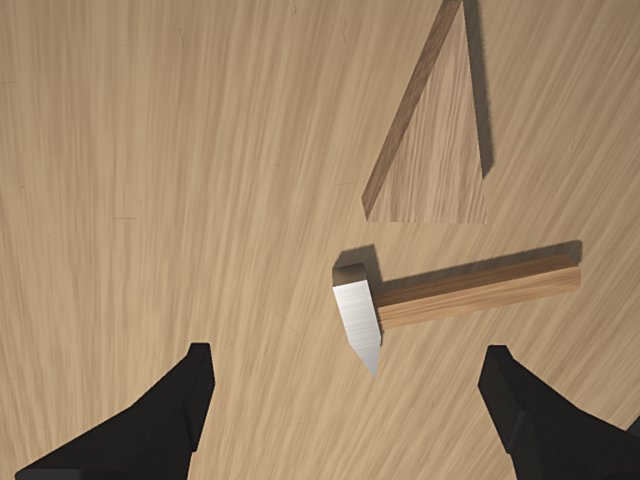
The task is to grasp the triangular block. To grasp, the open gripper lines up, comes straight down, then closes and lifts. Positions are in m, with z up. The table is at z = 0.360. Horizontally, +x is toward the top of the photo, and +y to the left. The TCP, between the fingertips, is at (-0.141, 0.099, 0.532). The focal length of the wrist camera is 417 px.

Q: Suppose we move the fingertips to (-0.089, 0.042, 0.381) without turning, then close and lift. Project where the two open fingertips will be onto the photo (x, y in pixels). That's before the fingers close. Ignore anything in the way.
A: (363, 100) and (507, 101)

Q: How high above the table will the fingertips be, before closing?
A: 0.021 m

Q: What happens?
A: It's held firmly, and lifts cleanly.
